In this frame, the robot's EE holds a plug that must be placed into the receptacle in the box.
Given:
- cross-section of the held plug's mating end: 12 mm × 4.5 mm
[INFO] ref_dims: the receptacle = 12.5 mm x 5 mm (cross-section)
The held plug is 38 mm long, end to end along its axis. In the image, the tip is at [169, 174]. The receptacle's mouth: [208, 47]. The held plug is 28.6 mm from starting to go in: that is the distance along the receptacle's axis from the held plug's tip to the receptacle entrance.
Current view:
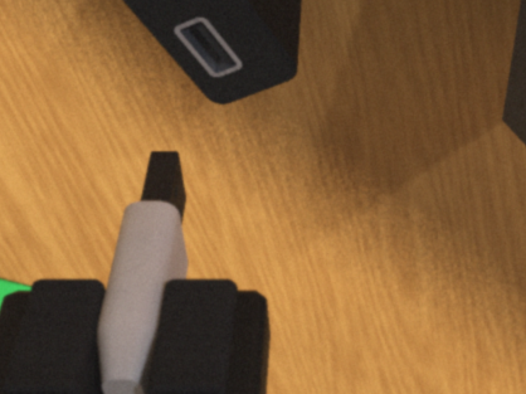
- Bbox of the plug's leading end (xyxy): [150, 150, 186, 198]
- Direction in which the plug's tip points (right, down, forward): [0.00, -0.63, 0.78]
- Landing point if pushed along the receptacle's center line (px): [191, 54]
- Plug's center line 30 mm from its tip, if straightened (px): [137, 343]
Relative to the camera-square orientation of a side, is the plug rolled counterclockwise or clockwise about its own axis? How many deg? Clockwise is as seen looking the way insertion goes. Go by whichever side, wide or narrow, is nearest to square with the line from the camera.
Counterclockwise, 13.7°
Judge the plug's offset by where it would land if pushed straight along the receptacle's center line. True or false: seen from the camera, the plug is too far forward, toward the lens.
False
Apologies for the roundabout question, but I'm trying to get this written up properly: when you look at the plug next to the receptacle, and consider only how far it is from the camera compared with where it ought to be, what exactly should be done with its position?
Move it closer to the camera
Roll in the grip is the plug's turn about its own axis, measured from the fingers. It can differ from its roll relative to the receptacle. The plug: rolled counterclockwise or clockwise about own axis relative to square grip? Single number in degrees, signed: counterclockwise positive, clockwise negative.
0.0
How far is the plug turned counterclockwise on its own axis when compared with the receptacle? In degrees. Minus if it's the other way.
-27.3
